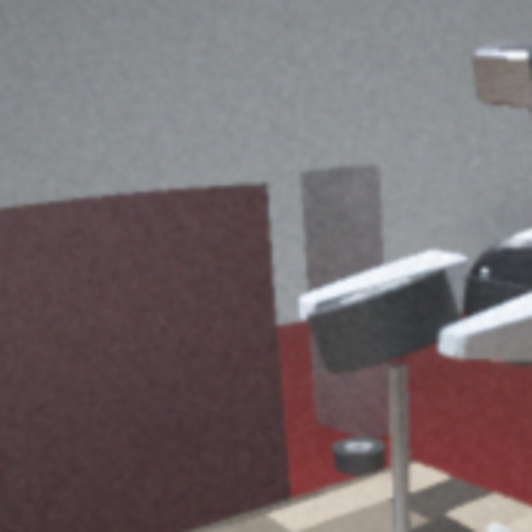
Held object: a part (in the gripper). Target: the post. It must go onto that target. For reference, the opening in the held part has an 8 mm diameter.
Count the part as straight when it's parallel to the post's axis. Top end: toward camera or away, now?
away

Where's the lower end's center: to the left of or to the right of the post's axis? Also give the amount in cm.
left, 0.1 cm

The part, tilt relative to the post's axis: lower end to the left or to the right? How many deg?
right, 17°

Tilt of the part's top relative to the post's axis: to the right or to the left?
left

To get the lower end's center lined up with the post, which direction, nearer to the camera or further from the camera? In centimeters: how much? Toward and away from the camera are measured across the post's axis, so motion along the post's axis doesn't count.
Unclear from this view: somewhere between 0.4 cm nearer and 1.4 cm further. A closer look or another angle would help.
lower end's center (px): (395, 347)
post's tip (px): (397, 365)
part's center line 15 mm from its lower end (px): (379, 302)
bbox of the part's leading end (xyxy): [327, 322, 464, 374]
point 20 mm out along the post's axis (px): (395, 303)
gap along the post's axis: 0.7 cm
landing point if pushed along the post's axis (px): (395, 368)
